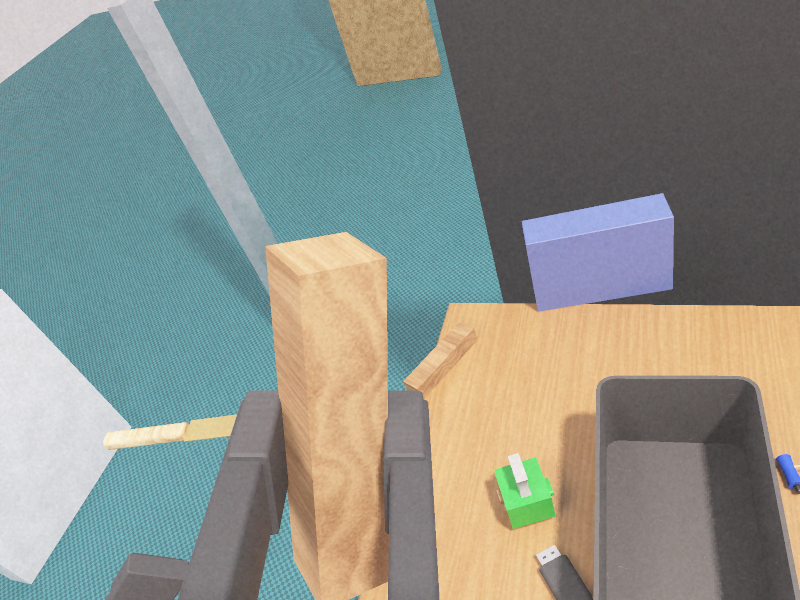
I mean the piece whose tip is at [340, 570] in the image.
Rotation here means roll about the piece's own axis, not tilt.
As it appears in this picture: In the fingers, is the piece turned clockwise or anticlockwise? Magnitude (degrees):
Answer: 30° anticlockwise

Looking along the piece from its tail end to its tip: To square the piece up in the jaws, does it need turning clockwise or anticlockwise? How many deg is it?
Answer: 30° clockwise
